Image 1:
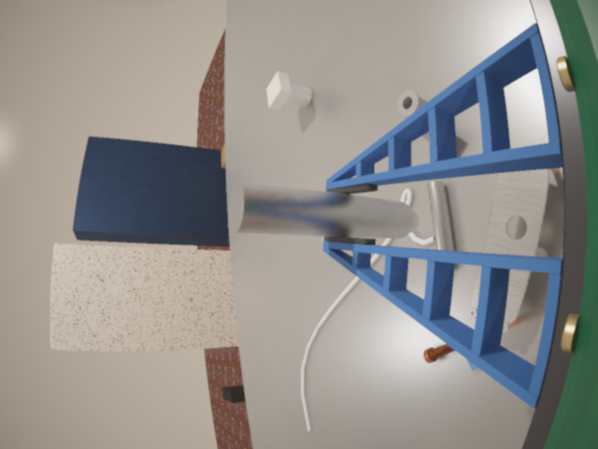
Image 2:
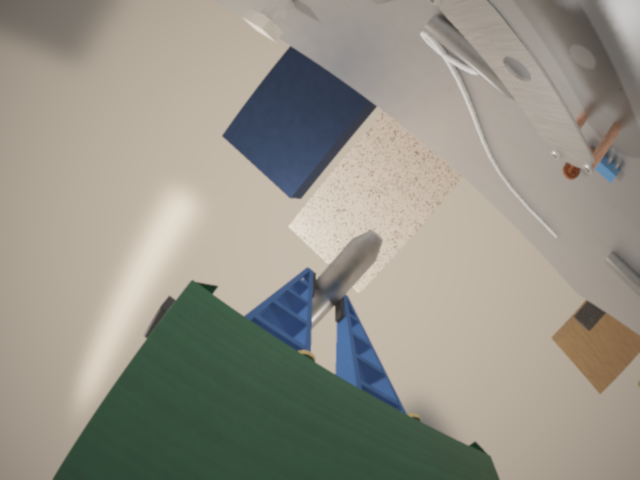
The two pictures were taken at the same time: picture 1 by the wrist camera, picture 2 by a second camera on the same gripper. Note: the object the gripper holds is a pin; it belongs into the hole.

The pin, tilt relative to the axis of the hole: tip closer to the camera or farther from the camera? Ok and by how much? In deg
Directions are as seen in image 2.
0 degrees
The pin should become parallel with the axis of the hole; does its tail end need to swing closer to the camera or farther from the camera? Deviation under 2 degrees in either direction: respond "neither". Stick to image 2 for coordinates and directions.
neither
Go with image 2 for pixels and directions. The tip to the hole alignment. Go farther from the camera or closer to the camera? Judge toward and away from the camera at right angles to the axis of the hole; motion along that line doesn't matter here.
closer
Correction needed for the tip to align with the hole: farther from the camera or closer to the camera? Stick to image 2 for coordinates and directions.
closer
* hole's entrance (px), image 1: (516, 227)
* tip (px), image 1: (413, 221)
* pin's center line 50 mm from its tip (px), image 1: (295, 211)
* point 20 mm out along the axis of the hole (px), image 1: (502, 225)
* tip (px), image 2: (377, 235)
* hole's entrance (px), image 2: (516, 69)
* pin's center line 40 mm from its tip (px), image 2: (315, 303)
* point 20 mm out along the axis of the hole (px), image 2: (489, 103)
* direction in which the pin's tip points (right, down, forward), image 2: [0.62, -0.74, -0.27]
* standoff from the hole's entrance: 89 mm
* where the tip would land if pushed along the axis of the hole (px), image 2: (513, 73)
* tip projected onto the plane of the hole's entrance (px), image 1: (508, 230)
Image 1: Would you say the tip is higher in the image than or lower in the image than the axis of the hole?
lower
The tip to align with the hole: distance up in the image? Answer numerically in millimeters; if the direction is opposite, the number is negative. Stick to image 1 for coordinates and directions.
+2
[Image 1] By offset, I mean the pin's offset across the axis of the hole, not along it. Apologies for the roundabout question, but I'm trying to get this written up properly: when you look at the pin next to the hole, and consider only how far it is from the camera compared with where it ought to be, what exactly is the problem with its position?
It's too far from the camera
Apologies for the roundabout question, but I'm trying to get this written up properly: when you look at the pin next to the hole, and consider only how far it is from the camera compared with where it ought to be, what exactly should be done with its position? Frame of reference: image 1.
Move it closer to the camera
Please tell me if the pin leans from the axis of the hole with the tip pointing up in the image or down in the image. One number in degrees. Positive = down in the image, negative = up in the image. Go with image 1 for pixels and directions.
0
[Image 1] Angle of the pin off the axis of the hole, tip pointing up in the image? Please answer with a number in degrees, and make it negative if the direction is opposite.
0
